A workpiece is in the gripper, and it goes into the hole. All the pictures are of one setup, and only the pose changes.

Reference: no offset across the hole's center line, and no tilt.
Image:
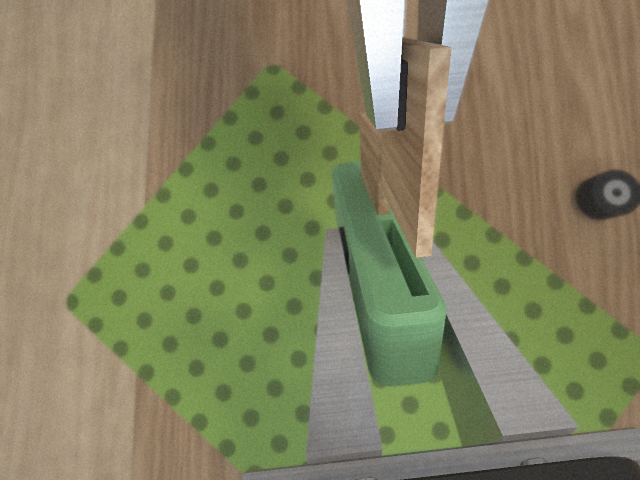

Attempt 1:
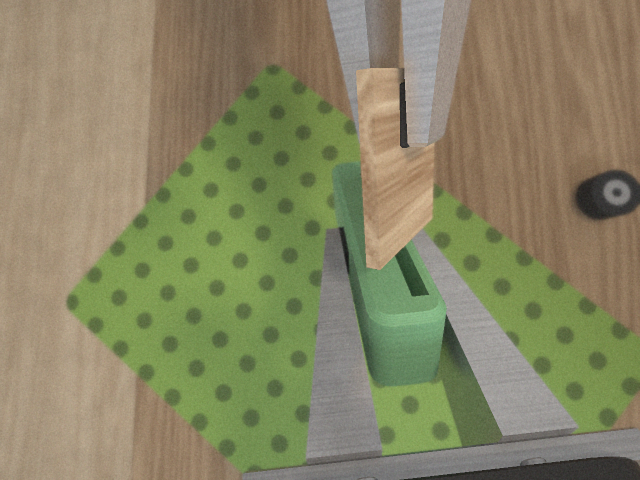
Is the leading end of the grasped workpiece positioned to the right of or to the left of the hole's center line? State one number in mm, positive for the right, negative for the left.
0.8
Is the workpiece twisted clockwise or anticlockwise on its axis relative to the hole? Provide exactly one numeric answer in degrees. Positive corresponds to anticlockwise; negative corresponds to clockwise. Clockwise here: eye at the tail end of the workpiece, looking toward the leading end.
-37
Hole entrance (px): [400, 251]

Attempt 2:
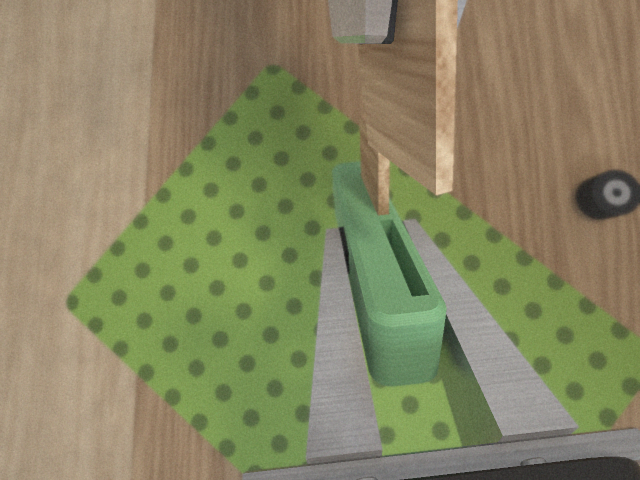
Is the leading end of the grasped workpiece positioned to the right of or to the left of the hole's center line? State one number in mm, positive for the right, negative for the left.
-0.4
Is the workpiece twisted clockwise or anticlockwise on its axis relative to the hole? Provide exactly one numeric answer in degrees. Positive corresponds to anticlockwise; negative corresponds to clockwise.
10
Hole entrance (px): [400, 251]

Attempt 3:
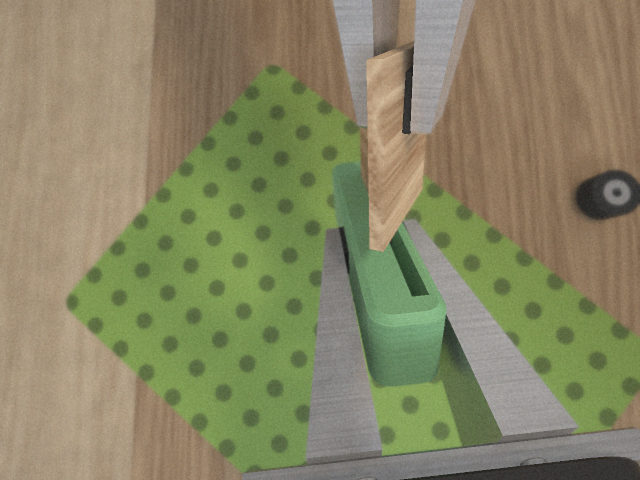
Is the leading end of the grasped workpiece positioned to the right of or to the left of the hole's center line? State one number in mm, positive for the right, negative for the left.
-0.9
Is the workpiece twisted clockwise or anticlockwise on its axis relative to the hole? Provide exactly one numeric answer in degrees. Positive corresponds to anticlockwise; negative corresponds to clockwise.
-31
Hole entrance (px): [400, 251]

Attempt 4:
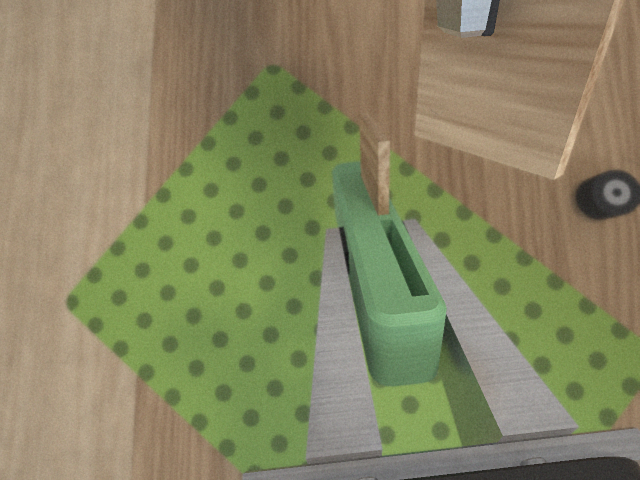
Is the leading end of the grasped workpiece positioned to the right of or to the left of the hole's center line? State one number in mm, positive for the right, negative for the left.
18.3
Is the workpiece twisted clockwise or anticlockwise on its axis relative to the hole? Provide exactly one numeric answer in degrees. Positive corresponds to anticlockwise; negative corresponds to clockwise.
31
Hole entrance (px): [400, 251]

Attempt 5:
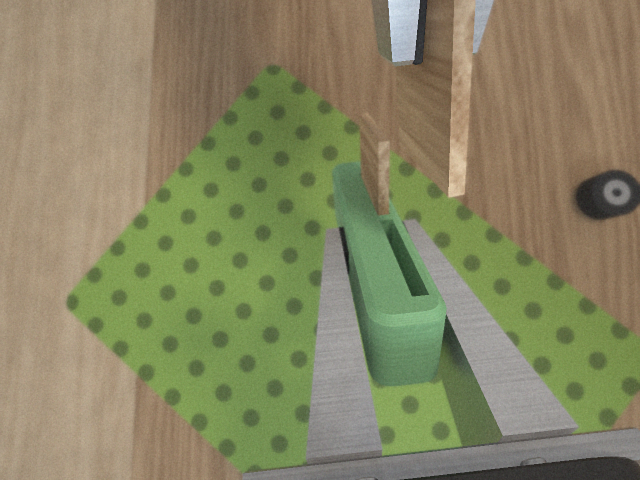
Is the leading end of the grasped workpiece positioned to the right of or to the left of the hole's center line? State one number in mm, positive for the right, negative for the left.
5.9
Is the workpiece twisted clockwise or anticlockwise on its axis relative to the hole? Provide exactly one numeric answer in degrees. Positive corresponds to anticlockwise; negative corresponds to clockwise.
2
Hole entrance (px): [400, 251]

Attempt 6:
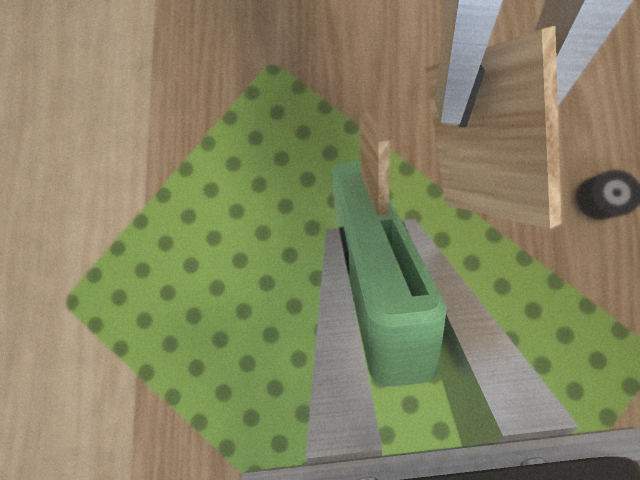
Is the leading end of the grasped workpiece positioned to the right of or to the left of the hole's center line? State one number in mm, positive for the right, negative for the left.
25.6
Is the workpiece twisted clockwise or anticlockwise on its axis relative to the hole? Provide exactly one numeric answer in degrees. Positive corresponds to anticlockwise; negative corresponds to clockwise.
19
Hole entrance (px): [400, 251]

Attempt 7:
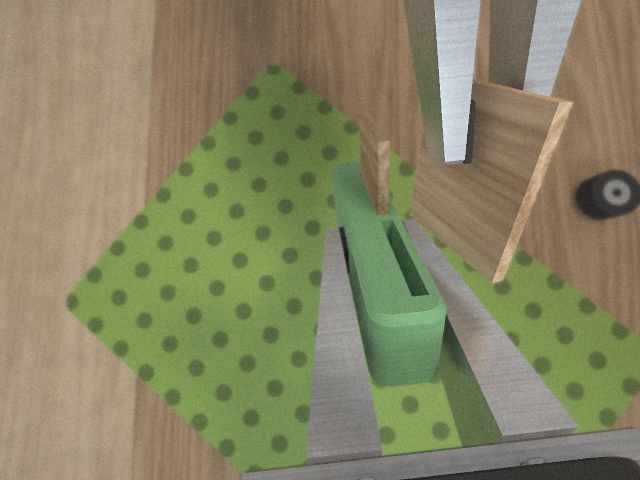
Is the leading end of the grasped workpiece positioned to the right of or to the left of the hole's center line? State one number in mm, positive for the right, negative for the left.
14.2
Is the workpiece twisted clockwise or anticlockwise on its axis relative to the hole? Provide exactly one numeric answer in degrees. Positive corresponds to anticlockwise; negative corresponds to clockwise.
17
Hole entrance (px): [400, 251]
